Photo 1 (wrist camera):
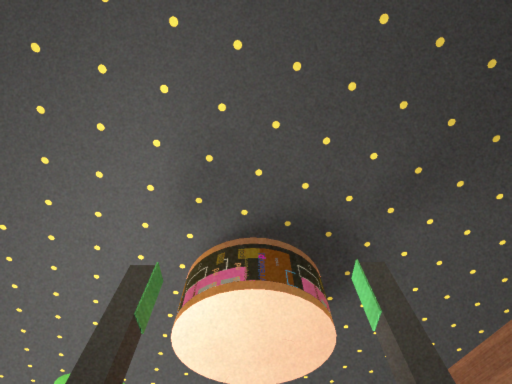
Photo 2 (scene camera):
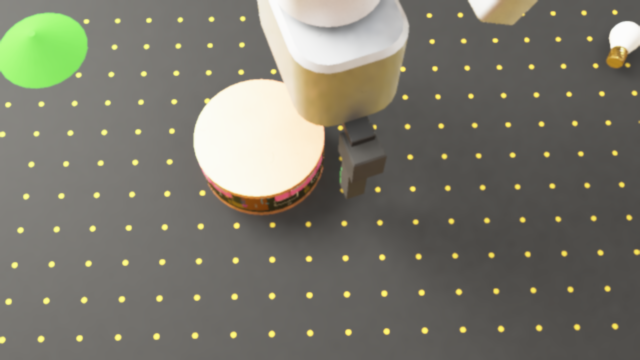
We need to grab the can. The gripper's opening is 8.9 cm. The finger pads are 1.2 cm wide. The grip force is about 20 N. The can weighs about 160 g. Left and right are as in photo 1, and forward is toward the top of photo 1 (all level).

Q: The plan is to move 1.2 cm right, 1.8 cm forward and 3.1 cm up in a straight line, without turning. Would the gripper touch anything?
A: No.
